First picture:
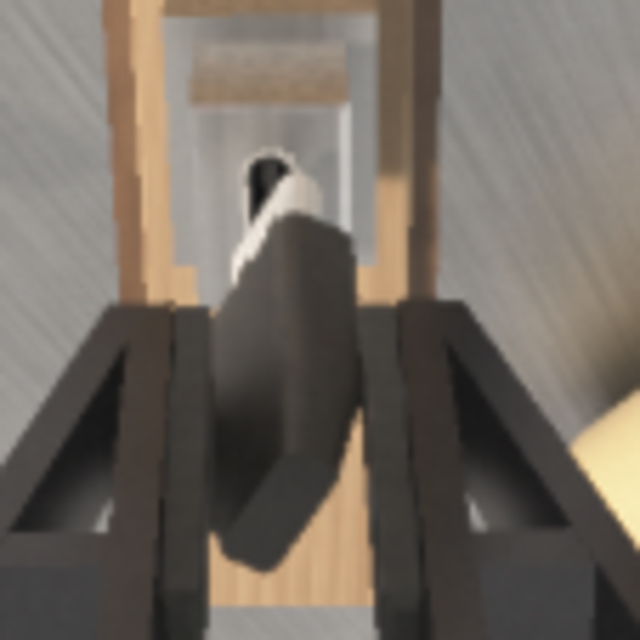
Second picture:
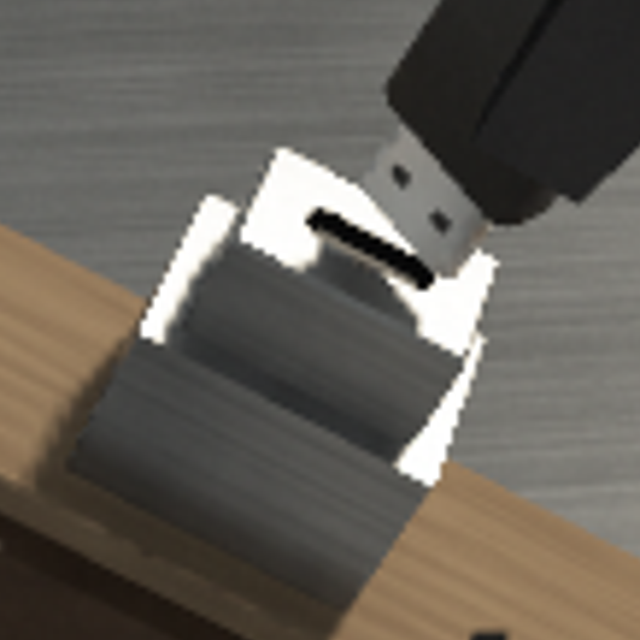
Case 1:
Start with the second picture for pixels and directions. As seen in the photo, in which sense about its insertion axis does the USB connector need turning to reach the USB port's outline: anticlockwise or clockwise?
anticlockwise
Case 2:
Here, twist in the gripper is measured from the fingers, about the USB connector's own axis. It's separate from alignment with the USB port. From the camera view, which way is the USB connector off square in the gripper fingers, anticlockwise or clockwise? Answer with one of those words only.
clockwise
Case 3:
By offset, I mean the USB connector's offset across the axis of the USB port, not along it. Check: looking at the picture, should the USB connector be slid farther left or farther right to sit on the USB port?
Farther left
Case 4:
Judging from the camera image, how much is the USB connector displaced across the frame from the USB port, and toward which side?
1.3 mm toward the right
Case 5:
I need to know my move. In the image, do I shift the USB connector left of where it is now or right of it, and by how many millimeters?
Left of it, 1.3 mm
